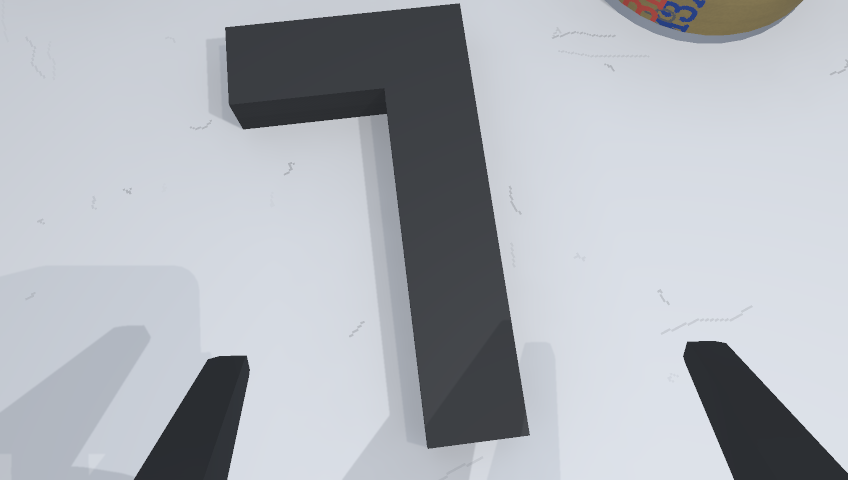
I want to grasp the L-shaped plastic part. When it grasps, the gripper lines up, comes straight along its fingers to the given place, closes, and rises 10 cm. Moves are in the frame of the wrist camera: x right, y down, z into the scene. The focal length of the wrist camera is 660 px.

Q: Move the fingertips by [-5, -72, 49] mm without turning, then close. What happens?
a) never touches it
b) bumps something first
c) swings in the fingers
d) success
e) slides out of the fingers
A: a

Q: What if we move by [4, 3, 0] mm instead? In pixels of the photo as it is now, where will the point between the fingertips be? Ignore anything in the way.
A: [488, 373]

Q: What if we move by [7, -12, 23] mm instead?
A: [490, 283]

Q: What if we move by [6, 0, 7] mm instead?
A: [493, 349]

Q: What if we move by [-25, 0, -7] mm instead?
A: [330, 362]
